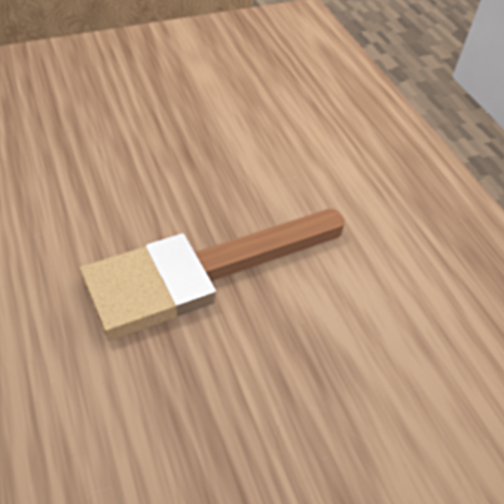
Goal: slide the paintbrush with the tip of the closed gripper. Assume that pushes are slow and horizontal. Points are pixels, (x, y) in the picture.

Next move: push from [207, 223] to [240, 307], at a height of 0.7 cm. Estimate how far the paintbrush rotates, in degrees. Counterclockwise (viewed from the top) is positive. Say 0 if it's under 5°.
-36
